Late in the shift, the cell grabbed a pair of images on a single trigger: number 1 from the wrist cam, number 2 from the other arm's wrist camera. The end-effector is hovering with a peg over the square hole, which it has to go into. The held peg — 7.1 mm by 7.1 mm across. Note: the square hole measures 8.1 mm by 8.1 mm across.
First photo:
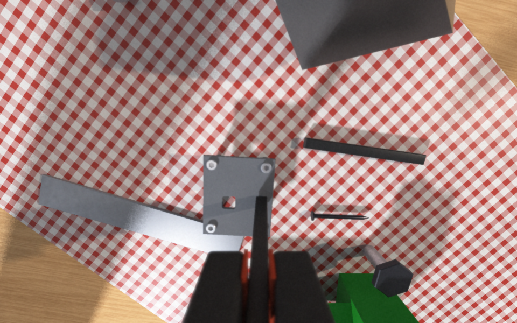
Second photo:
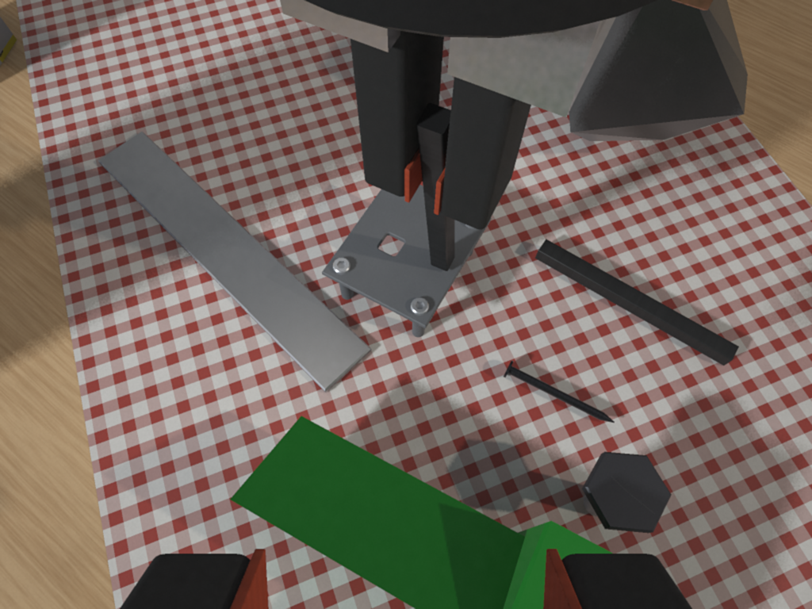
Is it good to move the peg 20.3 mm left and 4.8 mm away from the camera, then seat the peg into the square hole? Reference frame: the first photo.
No. Swing the peg's back end 7° toward the camera, pivoting on its tip. Twist it 3° clockwise, as seen from its back end. Then make that move, and push it straight in.
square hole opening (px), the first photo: x=228, y=202
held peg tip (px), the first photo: x=261, y=201
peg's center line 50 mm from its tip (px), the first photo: x=259, y=263
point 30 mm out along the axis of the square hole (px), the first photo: x=220, y=226
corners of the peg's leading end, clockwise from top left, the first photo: x=255, y=196, x=267, y=196, x=267, y=206, x=255, y=206
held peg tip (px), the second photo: x=442, y=260
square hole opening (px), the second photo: x=391, y=244
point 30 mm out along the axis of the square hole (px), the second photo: x=389, y=198
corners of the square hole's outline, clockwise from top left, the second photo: x=387, y=231, x=405, y=240, x=395, y=256, x=376, y=247
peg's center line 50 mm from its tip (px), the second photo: x=439, y=190
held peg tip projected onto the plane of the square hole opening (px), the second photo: x=442, y=262
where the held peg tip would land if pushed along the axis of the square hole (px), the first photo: x=261, y=200

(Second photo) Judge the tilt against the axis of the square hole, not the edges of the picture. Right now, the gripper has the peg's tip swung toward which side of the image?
Right

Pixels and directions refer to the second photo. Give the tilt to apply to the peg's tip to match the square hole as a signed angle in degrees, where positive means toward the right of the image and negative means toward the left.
-4°

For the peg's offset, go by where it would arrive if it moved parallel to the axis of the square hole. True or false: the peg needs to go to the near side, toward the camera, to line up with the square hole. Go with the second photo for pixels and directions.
False

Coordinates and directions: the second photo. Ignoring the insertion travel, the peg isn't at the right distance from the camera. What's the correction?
Move it farther from the camera.
